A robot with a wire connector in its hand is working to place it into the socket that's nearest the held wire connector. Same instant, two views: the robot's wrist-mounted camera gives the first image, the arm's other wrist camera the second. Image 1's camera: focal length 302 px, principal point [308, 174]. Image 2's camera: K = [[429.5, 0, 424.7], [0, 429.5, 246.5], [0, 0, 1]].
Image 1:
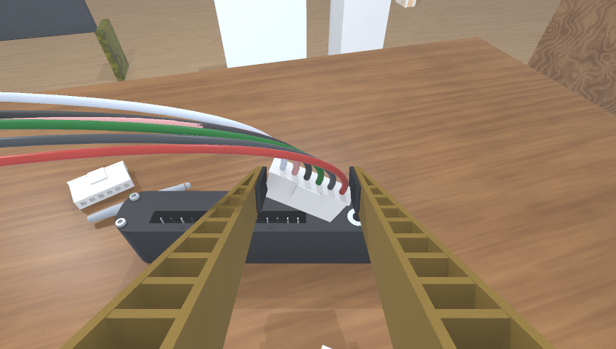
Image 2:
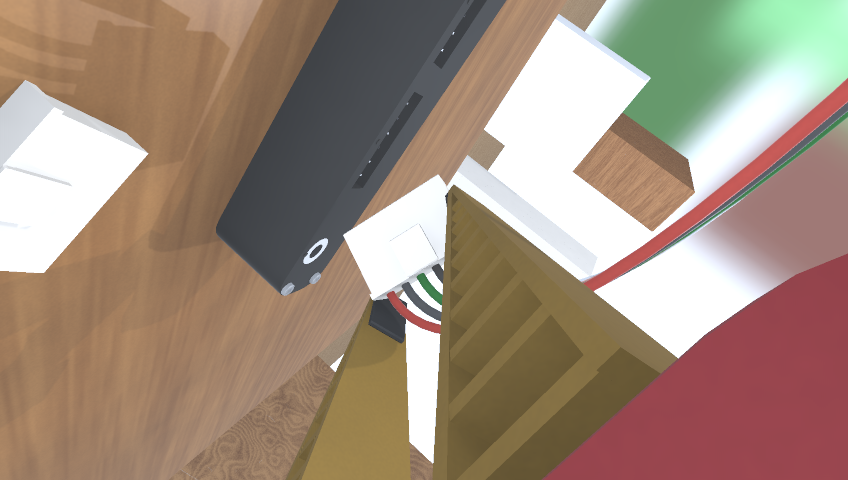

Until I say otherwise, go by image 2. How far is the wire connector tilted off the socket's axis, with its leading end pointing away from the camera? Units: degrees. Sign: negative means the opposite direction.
11
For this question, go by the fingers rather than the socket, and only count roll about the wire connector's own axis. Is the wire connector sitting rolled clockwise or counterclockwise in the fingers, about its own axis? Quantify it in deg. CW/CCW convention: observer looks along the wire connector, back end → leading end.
16° clockwise
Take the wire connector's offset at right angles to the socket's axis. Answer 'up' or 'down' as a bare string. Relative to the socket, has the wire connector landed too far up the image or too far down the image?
down
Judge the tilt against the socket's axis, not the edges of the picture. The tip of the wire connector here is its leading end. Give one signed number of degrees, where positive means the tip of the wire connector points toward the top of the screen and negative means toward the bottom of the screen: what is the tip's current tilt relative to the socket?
19
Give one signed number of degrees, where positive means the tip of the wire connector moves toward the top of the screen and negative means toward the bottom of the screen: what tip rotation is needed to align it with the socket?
-19
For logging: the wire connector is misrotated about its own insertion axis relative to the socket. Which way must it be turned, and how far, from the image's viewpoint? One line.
counterclockwise 14 degrees
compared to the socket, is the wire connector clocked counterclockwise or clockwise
clockwise
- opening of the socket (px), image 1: [272, 216]
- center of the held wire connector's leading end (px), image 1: [298, 202]
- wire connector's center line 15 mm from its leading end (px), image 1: [306, 190]
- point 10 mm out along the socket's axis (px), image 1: [270, 205]
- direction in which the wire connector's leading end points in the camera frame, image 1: [-0.28, 0.48, 0.83]
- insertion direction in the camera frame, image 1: [0.00, 0.70, 0.71]
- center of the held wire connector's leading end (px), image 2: [393, 207]
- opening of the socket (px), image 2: [386, 143]
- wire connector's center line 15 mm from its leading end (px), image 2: [413, 243]
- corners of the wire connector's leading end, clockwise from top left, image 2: [342, 234], [438, 173], [443, 181], [353, 239]
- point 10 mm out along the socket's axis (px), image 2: [408, 160]
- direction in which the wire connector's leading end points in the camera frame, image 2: [-0.46, -0.84, 0.29]
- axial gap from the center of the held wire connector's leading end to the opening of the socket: 16.1 mm
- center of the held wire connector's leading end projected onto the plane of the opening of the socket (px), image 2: [359, 179]
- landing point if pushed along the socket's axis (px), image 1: [299, 220]
